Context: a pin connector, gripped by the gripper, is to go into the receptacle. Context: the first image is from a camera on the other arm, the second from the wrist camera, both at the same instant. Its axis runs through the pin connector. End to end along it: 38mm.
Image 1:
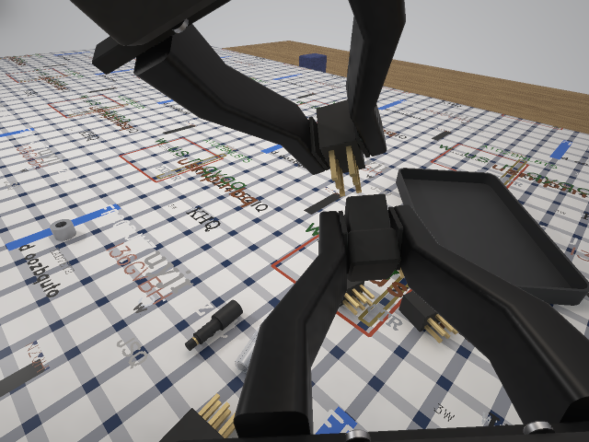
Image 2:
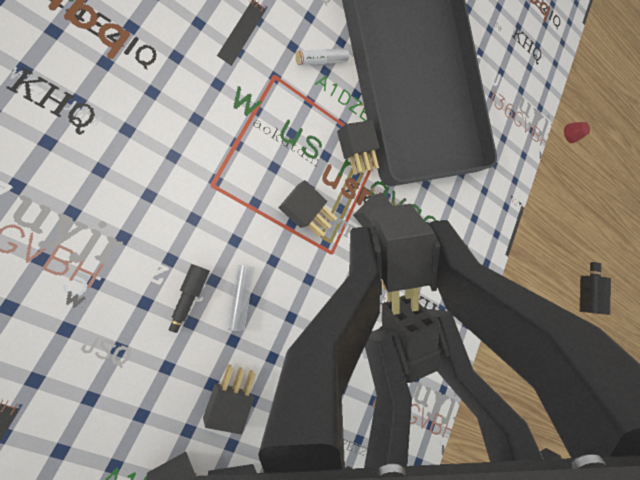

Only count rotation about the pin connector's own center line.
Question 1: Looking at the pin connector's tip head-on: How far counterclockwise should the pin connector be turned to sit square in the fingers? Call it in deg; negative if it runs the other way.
8
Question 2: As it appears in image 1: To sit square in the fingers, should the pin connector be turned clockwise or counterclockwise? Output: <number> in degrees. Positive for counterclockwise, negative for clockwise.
8
